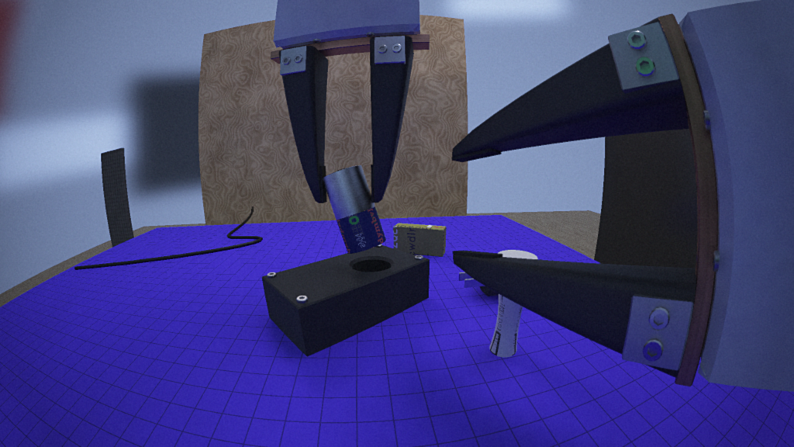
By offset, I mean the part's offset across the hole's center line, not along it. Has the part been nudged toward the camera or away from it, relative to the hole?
Toward it

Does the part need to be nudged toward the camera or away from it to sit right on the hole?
Away from it

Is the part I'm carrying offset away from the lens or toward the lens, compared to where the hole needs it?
It's offset toward the lens.

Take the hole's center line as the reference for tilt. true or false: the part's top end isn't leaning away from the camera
false

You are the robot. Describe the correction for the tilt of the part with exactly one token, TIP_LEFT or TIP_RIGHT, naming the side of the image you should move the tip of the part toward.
TIP_LEFT

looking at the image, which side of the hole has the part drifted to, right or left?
left

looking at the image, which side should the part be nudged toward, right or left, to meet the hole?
right

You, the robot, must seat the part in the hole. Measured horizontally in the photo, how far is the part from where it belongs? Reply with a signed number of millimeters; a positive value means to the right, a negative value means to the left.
-2 mm
